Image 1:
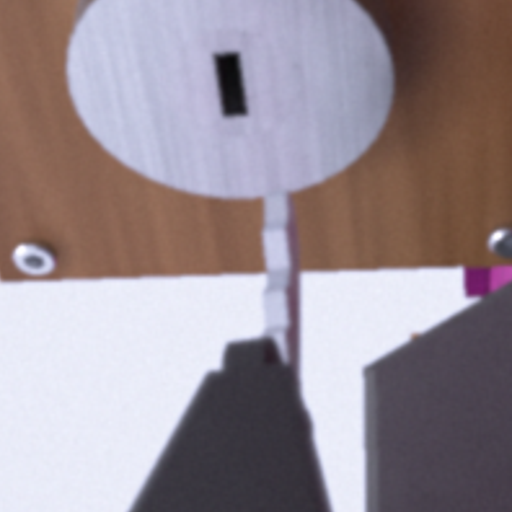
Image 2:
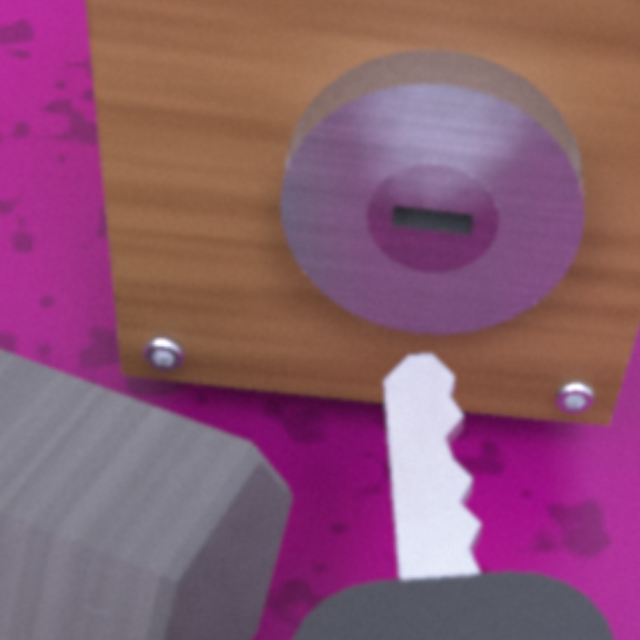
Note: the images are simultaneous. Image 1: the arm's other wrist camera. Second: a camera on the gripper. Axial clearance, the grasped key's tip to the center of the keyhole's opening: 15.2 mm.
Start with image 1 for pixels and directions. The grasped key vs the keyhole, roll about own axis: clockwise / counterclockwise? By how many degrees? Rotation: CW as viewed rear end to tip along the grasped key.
counterclockwise, 6°

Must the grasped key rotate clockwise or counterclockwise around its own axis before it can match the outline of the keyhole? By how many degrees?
clockwise, 6°

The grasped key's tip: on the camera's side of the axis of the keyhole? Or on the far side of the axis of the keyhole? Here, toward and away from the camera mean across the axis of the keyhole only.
camera's side

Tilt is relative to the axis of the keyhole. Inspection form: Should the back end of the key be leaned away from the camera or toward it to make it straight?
The back end should be leaned 7° away from the camera.

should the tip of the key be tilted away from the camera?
no

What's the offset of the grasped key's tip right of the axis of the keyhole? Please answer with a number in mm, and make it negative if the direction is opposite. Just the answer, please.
5.2

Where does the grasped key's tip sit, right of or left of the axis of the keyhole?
right
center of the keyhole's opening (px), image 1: (231, 85)
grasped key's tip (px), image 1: (281, 199)
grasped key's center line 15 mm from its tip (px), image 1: (281, 317)
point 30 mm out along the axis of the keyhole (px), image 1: (210, 333)
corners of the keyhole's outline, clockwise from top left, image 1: (212, 52), (240, 51), (249, 116), (222, 117)
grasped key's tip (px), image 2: (421, 361)
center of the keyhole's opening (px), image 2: (432, 219)
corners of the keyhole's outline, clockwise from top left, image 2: (393, 204), (474, 214), (470, 234), (391, 225)
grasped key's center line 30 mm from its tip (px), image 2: (448, 625)
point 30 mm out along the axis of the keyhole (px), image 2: (421, 435)
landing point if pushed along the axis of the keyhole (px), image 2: (426, 261)
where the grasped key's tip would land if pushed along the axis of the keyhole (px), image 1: (287, 83)
